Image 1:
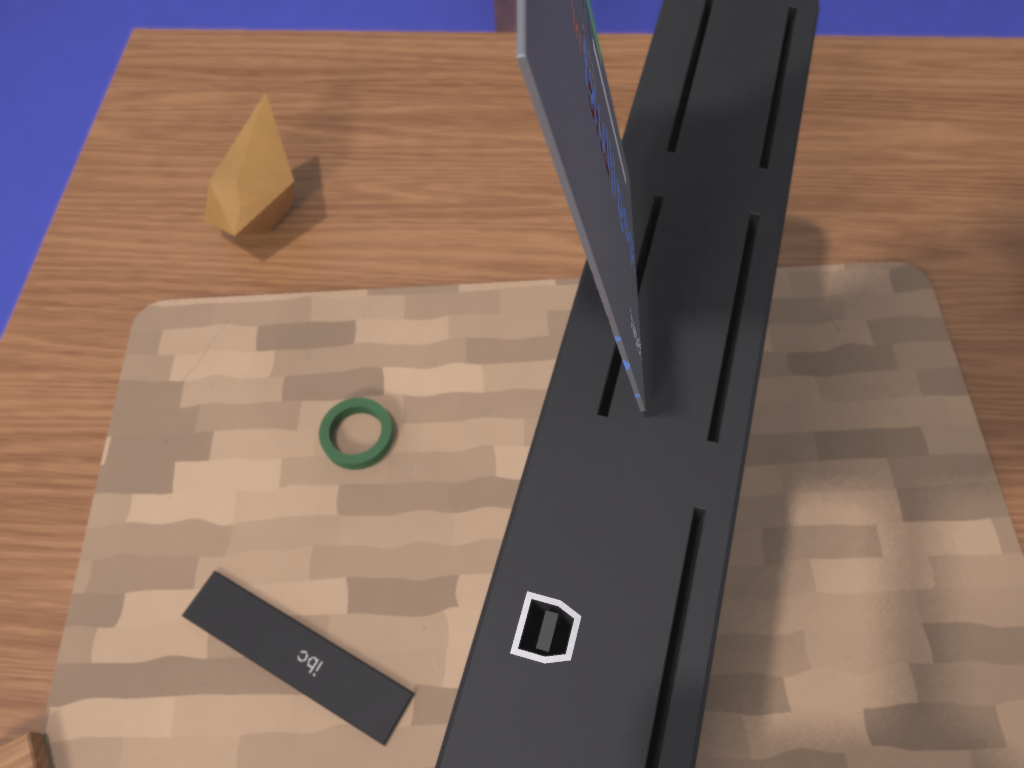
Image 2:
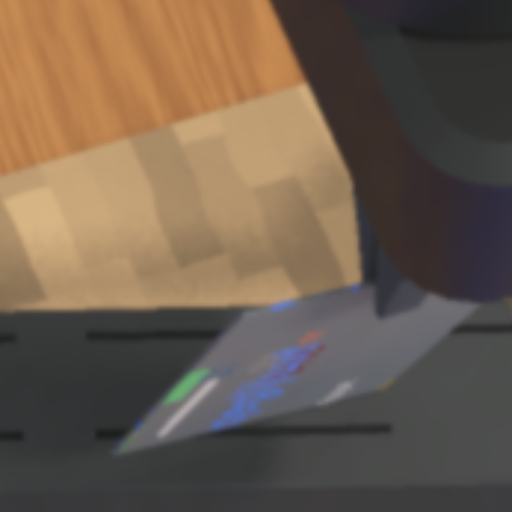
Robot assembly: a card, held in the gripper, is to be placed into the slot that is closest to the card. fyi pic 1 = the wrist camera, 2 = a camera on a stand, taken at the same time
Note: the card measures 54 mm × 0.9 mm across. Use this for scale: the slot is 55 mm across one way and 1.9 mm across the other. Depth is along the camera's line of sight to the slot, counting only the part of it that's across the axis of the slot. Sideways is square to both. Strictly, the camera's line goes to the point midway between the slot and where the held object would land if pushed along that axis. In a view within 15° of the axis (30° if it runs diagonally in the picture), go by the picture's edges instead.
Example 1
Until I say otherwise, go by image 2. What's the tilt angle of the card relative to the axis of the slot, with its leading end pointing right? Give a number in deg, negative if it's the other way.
-10

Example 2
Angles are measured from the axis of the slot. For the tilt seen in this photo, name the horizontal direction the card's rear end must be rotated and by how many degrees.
Left, 10°

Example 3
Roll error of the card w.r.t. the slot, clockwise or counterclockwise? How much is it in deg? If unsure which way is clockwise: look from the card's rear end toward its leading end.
15° counterclockwise

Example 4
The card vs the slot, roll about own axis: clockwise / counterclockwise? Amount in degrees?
15° counterclockwise

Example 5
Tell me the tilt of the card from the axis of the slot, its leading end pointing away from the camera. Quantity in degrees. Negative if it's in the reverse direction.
9

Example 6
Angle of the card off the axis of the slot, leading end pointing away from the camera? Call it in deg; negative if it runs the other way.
9

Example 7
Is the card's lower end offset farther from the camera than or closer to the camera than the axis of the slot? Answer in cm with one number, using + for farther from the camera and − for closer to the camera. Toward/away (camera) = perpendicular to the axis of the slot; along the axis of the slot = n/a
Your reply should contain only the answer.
0.01
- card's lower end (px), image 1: (634, 286)
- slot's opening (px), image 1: (633, 297)
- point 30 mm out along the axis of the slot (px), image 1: (648, 198)
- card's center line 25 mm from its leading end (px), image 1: (614, 211)
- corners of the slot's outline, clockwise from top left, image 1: (654, 196), (663, 198), (608, 414), (598, 411)
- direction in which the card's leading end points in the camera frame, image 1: [0.27, 0.41, 0.87]
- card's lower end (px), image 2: (248, 419)
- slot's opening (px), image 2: (242, 430)
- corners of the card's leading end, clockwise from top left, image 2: (117, 449), (375, 385), (376, 390), (119, 454)
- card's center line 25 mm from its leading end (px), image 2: (287, 382)
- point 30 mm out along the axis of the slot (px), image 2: (268, 353)
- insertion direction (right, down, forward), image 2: [0.03, 0.44, 0.90]
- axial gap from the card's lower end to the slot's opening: 0.44 cm
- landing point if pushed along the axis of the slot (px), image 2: (244, 430)
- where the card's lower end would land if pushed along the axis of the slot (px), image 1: (632, 298)

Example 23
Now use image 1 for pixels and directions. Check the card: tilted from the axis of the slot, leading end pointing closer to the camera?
no
